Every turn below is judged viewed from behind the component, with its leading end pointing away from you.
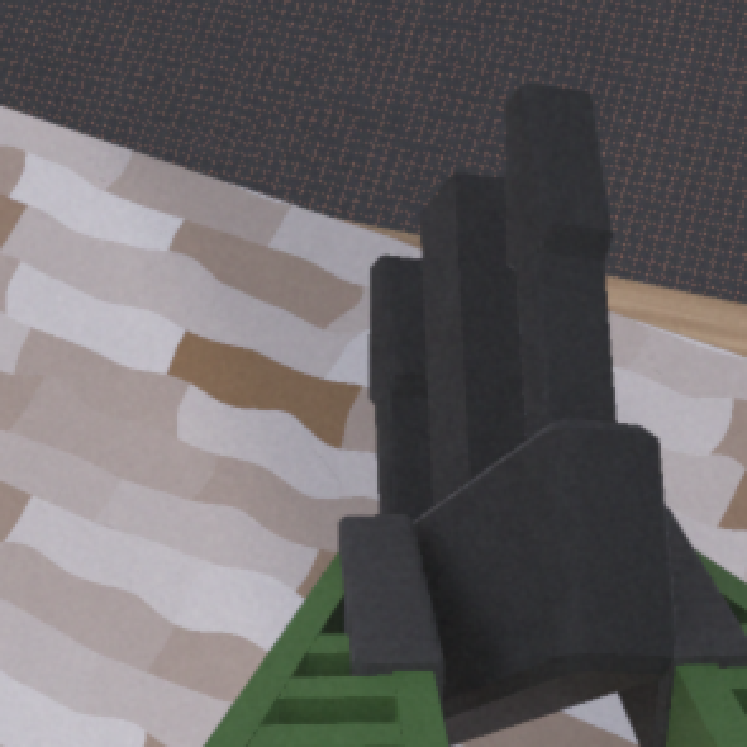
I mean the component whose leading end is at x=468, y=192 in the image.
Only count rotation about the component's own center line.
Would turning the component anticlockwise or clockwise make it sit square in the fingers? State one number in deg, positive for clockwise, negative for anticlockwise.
-18.5
